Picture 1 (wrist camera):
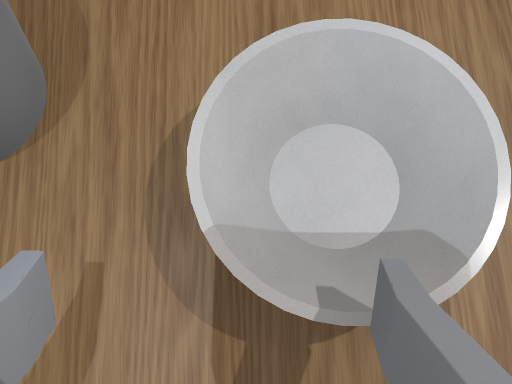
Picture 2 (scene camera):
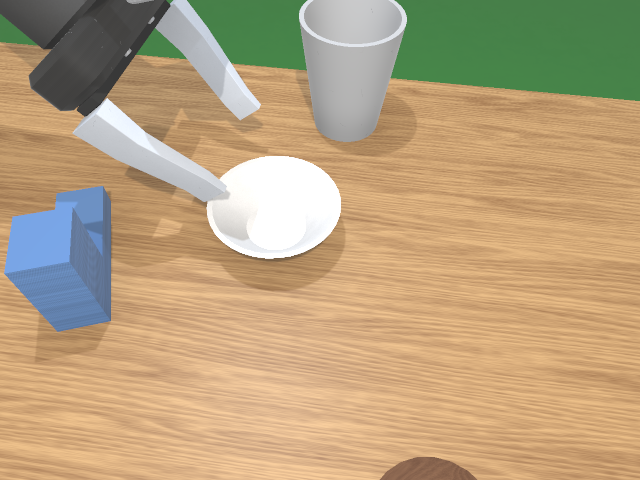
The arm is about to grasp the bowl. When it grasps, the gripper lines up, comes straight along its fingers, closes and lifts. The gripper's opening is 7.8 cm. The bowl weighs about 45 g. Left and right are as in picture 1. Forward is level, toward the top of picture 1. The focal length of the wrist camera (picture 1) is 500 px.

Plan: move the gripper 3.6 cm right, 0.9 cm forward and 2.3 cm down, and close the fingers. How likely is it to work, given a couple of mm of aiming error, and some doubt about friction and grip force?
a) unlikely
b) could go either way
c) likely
a

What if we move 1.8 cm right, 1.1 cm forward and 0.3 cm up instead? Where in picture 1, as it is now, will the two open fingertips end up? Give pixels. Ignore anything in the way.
(125, 240) and (448, 247)

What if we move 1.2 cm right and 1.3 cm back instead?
(97, 345) and (431, 353)

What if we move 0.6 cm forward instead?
(53, 264) and (373, 271)

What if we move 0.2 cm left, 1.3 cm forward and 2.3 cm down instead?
(80, 251) and (347, 257)

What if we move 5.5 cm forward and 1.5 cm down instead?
(90, 106) and (351, 112)
